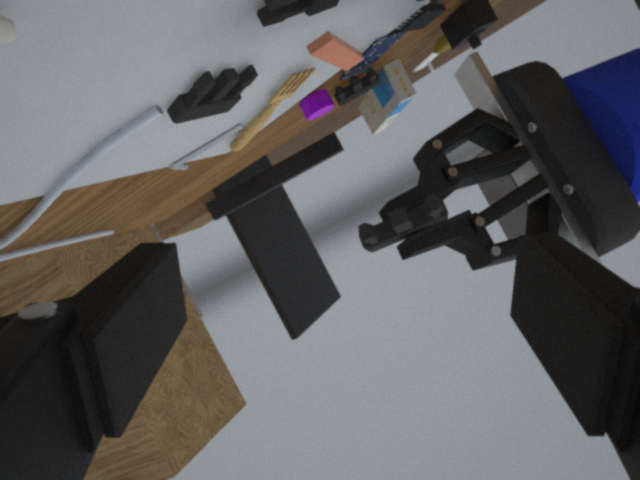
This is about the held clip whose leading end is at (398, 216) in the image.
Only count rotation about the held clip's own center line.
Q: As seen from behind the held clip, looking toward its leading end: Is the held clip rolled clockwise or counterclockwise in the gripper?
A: counterclockwise

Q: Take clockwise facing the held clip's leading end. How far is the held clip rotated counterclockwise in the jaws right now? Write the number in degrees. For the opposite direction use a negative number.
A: -4

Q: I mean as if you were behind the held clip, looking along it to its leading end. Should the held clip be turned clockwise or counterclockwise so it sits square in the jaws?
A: clockwise
